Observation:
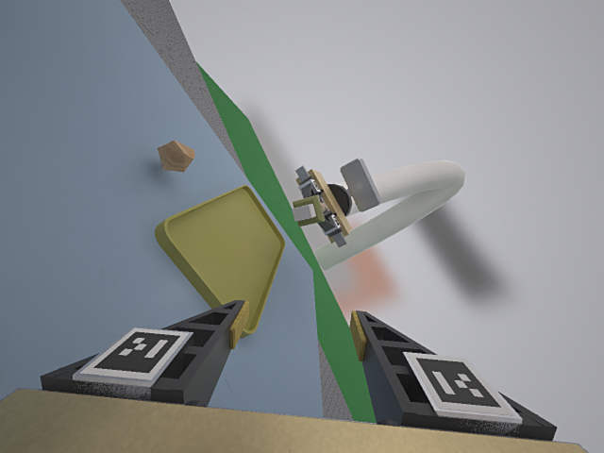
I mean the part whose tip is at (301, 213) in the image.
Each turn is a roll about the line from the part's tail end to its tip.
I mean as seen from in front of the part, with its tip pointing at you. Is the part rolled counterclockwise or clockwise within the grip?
Clockwise

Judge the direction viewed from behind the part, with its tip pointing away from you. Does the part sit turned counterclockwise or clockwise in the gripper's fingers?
Counterclockwise

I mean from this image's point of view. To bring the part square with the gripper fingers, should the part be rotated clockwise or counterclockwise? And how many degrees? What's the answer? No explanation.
16 degrees counterclockwise
